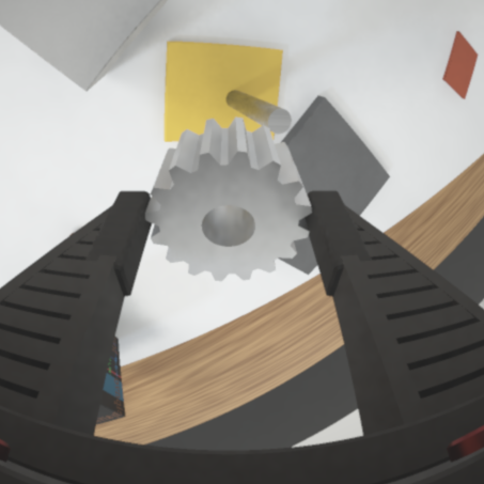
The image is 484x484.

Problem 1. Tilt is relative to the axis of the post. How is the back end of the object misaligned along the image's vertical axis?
Tilted down
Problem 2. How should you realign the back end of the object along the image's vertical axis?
Tilt it up
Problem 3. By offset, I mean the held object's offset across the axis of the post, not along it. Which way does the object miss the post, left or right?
left
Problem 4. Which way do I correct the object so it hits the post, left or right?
right
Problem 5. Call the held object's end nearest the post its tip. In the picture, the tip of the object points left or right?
right
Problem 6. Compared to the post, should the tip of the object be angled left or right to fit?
Left.
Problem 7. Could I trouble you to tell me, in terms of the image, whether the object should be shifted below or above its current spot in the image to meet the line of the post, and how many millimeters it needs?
Above, 6 mm
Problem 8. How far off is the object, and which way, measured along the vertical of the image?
6 mm toward the bottom
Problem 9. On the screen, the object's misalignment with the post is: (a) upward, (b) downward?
(b) downward
